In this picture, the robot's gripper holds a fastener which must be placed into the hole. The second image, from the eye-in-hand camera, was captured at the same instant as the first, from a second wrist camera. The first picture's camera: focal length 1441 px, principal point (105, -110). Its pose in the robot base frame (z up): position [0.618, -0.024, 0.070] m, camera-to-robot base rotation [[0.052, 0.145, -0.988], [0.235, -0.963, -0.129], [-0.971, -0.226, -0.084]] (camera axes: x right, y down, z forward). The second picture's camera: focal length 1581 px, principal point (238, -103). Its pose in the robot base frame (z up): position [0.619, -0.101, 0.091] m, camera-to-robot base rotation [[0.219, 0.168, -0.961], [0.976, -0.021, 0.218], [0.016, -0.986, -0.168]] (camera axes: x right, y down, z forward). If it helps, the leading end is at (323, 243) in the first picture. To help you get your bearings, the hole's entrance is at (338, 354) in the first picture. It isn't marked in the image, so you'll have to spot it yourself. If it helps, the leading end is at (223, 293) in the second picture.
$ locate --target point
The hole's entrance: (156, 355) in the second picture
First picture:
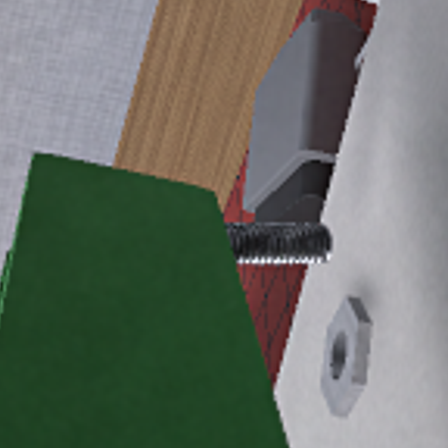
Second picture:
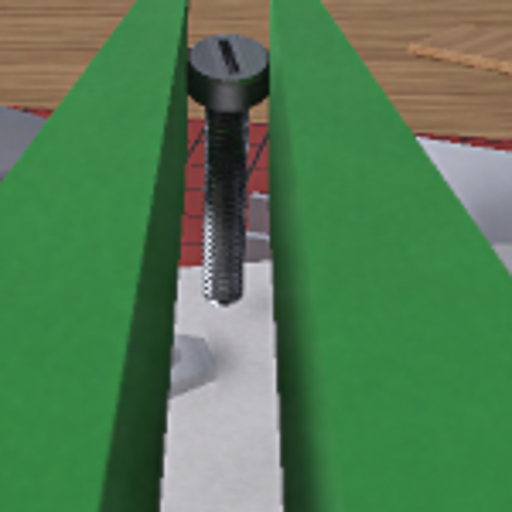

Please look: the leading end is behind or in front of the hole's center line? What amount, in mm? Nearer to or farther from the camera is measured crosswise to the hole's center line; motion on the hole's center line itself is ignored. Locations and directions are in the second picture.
behind, 9.1 mm
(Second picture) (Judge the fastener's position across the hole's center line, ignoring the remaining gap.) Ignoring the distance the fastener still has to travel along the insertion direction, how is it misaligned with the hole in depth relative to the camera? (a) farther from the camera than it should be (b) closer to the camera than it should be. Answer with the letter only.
a
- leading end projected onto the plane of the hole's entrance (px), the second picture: (222, 312)
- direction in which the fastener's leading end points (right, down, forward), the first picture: [0.91, 0.10, 0.40]
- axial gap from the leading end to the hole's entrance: 1.9 mm
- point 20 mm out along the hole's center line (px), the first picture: (134, 312)
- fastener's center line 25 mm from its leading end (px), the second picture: (228, 76)
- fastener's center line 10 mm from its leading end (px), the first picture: (235, 243)
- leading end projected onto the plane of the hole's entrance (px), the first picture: (341, 247)
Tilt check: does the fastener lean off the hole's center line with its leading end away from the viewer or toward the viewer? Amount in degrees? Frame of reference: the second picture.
away, 19.7°
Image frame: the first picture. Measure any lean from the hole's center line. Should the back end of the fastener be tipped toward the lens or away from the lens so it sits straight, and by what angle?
Away from the lens, 16.8°
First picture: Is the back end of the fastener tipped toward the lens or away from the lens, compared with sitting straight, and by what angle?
Toward the lens, 16.8°
